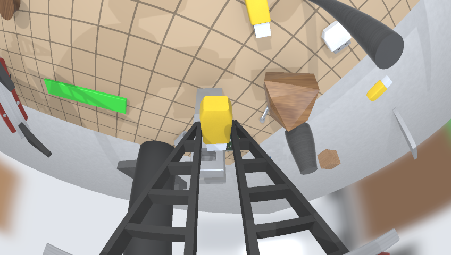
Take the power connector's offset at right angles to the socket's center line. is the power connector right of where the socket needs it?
yes
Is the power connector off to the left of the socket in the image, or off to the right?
It's off to the right.
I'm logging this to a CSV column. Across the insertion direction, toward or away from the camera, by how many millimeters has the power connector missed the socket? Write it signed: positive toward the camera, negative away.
-3.0
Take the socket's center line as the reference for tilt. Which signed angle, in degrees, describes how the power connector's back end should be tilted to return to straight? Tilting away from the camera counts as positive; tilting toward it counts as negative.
+5°
